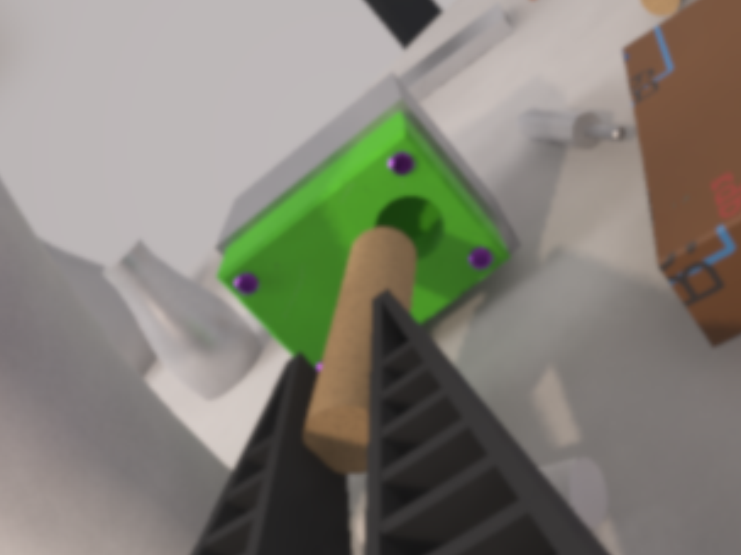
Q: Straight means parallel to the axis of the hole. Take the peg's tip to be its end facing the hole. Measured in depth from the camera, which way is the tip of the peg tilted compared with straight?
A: Toward the camera
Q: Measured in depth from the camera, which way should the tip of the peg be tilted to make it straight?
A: Away from the camera
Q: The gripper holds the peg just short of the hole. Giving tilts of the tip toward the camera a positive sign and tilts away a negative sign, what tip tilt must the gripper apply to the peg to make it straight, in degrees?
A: -5°
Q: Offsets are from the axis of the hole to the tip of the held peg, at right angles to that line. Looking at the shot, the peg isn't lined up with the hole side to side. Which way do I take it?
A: Right
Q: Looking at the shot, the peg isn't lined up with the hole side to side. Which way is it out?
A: Left
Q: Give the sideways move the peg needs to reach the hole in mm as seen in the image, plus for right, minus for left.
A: +7 mm
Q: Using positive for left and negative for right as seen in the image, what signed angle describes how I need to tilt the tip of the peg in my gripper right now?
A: 8°
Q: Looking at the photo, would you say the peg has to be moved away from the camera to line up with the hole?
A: No
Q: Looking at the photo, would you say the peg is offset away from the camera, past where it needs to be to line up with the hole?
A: Yes
